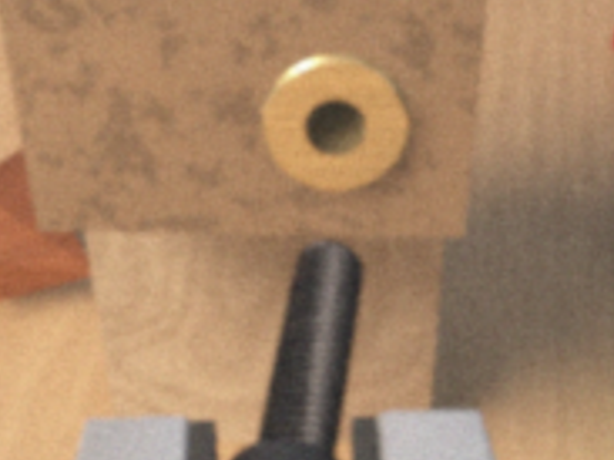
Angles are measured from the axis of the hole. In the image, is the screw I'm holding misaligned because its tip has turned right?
Yes

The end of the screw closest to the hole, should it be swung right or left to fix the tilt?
It should be swung left.

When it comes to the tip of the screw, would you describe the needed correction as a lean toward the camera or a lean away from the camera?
Away

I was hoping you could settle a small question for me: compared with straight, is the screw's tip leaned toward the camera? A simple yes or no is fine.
Yes

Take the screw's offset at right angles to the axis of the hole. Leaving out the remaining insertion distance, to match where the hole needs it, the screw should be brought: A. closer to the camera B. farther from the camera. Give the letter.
B
